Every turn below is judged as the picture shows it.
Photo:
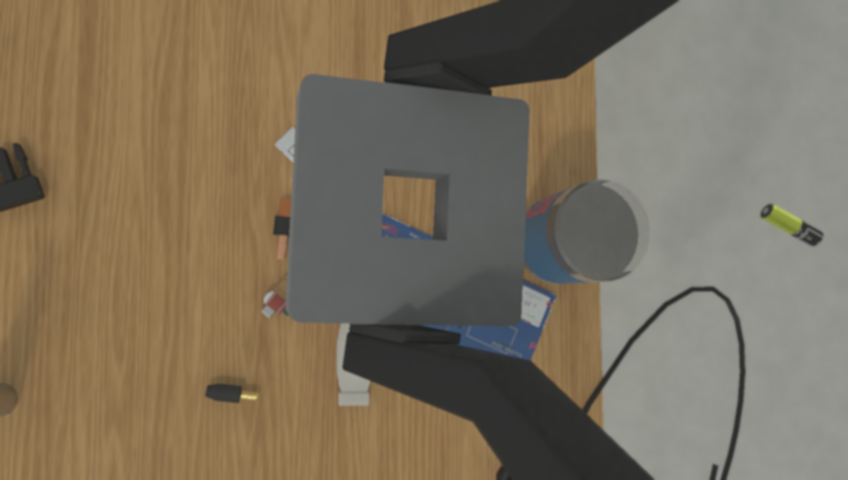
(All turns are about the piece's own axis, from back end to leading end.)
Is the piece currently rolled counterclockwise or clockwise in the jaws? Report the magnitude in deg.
5 degrees counterclockwise
